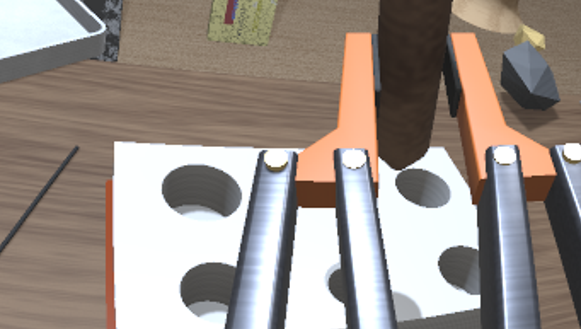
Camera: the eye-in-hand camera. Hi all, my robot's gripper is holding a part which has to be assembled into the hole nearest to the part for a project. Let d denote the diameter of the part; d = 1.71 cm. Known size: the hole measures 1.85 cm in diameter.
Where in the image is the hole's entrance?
(354,283)
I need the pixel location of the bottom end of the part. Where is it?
(397,162)
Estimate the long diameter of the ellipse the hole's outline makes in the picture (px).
52 px
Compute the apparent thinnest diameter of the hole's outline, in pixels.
38 px
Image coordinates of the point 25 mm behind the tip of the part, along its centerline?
(404,107)
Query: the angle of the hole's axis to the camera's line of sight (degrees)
41°
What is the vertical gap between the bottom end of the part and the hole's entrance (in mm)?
55.3 mm
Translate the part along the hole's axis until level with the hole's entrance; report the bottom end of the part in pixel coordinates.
(351,275)
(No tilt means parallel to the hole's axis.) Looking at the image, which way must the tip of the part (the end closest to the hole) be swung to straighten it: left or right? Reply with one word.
left
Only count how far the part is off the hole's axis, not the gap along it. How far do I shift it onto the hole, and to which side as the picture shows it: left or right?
2.1 mm to the right
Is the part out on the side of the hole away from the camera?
Yes
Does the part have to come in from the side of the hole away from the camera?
Yes
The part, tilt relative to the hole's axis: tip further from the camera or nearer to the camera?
further
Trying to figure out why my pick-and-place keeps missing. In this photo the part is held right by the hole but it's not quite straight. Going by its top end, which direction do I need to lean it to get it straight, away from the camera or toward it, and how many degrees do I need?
Away from the camera, 16°
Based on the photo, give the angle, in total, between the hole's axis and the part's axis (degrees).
18°
